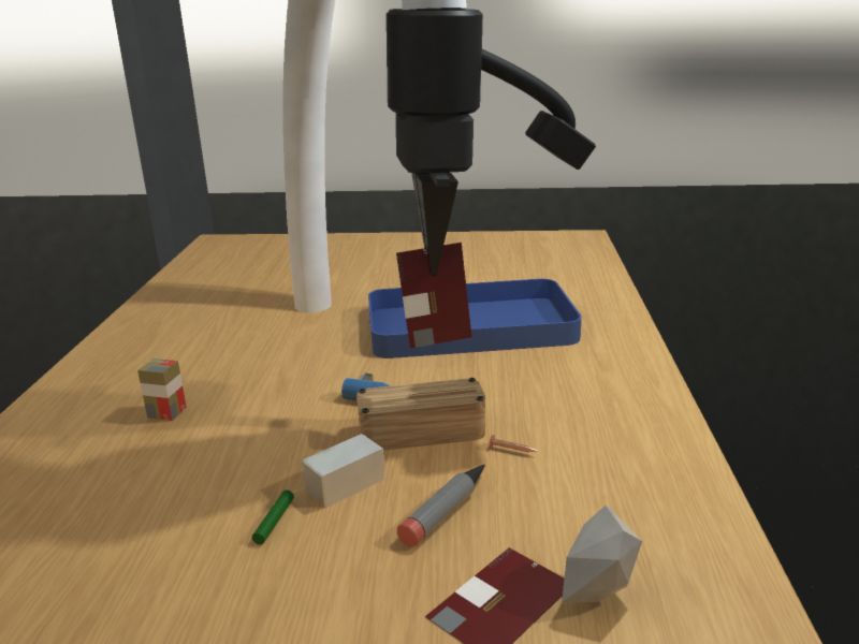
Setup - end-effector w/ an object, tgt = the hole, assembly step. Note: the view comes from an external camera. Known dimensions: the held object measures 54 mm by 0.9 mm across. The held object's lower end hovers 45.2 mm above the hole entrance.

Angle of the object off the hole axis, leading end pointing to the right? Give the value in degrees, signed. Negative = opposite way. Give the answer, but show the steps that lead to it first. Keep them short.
Leading end at (441, 342)
50 mm back along its center line: (434, 288)
If it were straight, that would be at (439, 288)
The difference has a component of 5.5 px to the left
At about 1.21 px/mm, that's 5.5 / 1.21 = 4.5 mm
Its upper end leans asin(4.5 / 50) = 5° that way, so its leading end points to the right
=> 5
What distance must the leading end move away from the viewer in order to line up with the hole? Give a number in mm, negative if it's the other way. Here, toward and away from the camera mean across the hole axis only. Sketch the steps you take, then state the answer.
Leading end at (441, 342), hole at (443, 391)
Gap along the axis ≈ 45.2 mm
Pushed straight in, it lands at (442, 389)
Its miss has a component of 1.6 px away from the viewer
Scale that way ≈ 0.55 px/mm
Offset = 1.6 / 0.55 = 2.9 mm
=> -2.9
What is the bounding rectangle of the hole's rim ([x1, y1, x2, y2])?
[413, 387, 472, 394]
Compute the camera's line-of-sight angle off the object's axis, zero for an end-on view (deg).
65
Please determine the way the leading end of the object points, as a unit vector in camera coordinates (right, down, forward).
[0.12, 0.91, 0.40]
